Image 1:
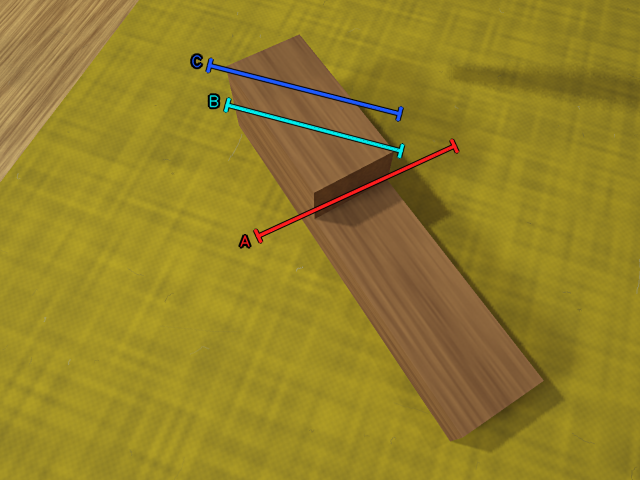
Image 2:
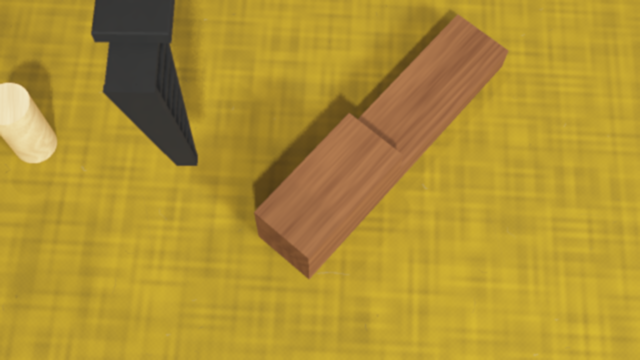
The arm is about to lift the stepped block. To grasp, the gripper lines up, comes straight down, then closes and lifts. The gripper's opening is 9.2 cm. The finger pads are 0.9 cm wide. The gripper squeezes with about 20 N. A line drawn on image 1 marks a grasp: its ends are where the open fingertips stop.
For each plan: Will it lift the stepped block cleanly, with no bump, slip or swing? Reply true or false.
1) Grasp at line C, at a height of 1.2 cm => false
